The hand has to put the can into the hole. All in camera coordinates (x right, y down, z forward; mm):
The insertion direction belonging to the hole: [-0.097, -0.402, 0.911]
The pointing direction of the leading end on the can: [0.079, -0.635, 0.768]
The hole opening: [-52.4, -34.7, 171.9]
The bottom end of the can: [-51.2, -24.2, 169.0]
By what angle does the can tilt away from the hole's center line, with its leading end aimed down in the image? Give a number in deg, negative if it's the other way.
-16
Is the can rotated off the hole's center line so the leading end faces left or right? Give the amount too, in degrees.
right, 10 degrees
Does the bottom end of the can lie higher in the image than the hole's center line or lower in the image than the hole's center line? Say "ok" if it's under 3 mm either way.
lower
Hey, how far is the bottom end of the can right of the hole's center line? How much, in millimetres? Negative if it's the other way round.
0.5
